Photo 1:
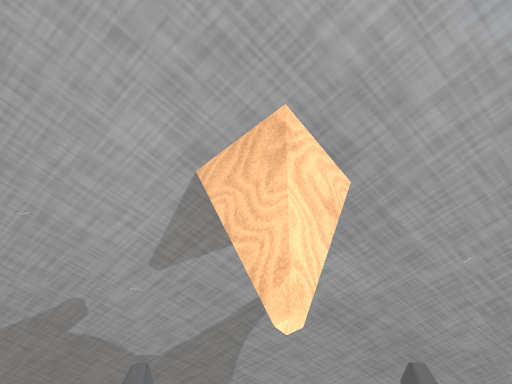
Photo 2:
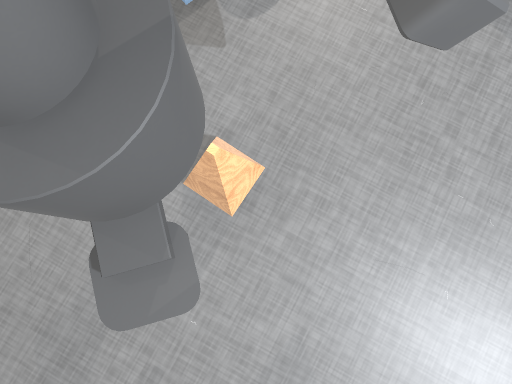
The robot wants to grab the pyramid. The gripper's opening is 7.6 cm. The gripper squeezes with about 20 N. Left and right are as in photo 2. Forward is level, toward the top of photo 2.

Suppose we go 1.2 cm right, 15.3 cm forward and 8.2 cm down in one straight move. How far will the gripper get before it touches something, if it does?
About 4.3 cm
